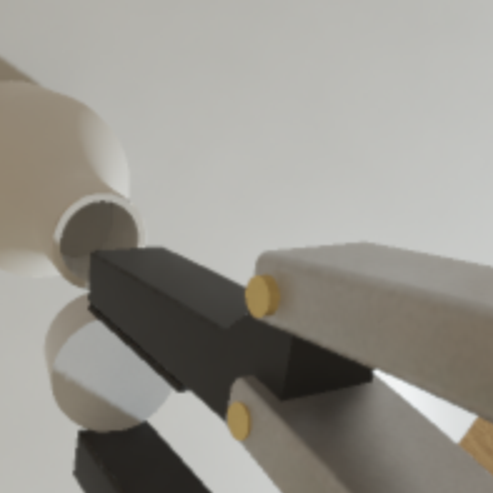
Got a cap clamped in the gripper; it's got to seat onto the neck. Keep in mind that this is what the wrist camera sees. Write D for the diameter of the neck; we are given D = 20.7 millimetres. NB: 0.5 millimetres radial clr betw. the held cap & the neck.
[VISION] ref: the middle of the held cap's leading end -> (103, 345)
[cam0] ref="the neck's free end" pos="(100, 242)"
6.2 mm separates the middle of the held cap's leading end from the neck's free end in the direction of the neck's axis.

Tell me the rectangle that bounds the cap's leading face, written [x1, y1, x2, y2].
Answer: [44, 288, 160, 397]
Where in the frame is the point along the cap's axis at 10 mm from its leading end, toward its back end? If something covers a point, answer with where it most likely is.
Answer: (112, 368)
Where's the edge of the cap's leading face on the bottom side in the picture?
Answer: (93, 398)
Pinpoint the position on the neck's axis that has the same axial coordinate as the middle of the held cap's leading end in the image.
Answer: (109, 251)
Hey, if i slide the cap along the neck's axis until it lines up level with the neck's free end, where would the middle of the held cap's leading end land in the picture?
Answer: (94, 333)
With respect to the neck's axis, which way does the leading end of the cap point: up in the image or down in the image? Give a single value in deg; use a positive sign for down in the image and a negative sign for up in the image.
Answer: -2
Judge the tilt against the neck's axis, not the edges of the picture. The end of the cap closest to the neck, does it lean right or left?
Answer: It leans right.
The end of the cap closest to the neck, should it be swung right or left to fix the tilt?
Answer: It should be swung left.
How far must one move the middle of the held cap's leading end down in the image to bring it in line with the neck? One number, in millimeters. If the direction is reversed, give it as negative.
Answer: -19.6
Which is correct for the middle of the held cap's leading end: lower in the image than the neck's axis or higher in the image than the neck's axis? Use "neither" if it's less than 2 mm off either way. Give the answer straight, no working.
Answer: Lower
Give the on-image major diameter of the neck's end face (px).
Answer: 98 px
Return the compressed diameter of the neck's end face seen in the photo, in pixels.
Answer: 89 px
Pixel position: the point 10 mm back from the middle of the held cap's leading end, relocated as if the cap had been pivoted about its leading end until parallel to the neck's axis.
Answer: (118, 367)
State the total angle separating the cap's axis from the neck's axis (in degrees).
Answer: 7°
